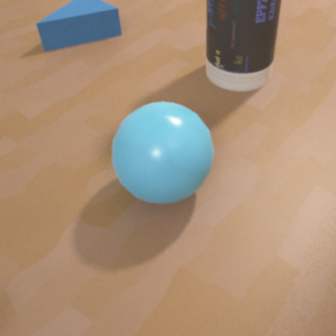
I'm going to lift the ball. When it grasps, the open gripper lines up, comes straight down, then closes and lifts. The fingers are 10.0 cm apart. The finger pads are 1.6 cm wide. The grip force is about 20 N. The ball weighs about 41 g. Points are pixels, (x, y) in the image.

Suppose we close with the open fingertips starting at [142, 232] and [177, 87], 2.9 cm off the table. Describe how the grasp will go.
It's held firmly, and lifts cleanly.
